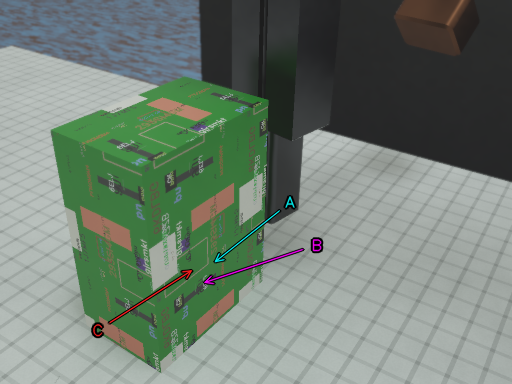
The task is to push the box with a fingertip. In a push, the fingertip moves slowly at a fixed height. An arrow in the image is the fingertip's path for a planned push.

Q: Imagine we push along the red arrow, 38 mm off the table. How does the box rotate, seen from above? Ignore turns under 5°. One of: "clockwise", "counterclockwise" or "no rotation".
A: counterclockwise
